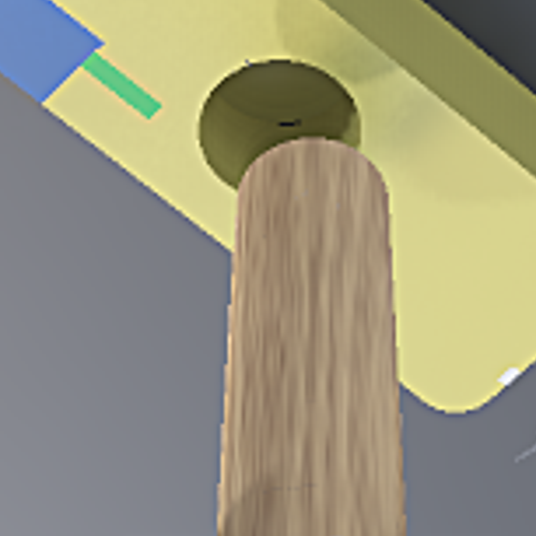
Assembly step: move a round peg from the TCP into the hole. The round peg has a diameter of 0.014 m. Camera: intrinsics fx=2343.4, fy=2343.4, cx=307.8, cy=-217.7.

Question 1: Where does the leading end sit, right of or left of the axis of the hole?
Right
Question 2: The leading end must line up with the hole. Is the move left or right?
Left
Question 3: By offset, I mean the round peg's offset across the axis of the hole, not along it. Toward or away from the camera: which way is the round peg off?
Away from the camera
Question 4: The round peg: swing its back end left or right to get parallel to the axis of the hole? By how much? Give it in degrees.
0°
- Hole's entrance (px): (279, 131)
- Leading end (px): (312, 204)
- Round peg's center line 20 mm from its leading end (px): (312, 334)
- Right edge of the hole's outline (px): (361, 132)
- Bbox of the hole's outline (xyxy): [198, 60, 361, 201]
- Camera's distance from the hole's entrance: 22.4 cm
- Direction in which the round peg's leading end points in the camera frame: [0.00, -0.38, 0.93]
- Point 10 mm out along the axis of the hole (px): (278, 188)
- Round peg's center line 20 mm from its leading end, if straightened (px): (313, 335)
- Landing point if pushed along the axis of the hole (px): (312, 153)
